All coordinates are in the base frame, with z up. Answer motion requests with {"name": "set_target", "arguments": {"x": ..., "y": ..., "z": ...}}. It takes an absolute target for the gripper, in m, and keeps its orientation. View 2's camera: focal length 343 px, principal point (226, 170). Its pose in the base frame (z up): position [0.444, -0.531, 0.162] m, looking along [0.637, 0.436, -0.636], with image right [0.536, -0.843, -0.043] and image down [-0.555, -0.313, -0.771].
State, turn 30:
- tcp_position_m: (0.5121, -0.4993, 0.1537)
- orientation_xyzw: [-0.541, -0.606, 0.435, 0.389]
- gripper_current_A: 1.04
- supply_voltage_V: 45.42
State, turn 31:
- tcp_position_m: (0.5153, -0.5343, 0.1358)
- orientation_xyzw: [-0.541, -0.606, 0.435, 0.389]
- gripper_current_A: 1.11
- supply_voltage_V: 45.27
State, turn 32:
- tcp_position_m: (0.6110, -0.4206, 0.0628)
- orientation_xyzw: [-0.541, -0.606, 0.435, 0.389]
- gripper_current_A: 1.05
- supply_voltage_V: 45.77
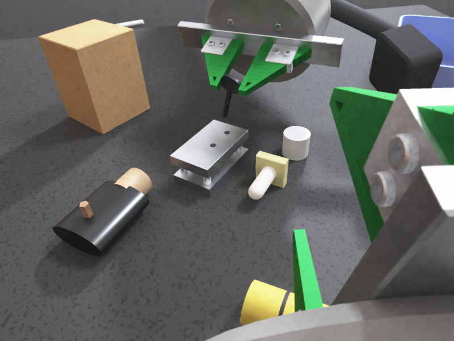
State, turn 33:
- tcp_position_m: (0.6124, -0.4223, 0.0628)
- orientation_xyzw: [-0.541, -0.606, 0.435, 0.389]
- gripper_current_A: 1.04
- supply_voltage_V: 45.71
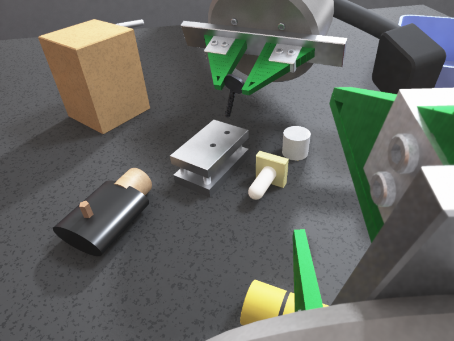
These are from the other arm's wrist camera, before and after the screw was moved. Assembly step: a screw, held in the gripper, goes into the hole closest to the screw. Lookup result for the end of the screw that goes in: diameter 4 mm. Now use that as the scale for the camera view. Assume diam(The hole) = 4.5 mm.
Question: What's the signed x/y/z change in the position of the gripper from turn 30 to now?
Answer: (0.1003, 0.0770, -0.0909)
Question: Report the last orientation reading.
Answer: [-0.541, -0.606, 0.435, 0.389]
